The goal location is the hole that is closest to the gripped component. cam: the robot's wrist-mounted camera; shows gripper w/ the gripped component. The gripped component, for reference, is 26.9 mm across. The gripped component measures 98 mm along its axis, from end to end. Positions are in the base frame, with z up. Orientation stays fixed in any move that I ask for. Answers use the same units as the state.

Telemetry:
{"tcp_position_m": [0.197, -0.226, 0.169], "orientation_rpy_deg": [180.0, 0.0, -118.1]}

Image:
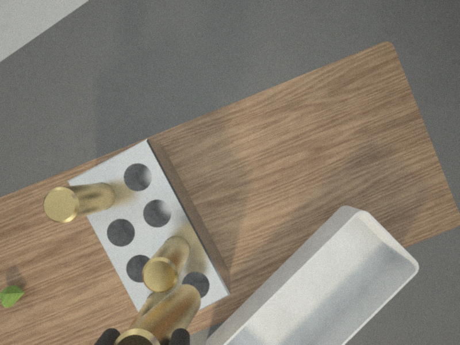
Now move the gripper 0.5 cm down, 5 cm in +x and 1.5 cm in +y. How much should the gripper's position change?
[0.050, 0.015, -0.005]
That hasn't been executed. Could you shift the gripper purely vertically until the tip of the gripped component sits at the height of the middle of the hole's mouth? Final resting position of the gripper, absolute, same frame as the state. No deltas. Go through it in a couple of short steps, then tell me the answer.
Now at [0.197, -0.226, 0.169]
Move by [0.000, 0.000, -0.033]
x: 0.197 + 0.000 = 0.197
y: -0.226 + 0.000 = -0.226
z: 0.169 - 0.033 = 0.136
=> [0.197, -0.226, 0.136]
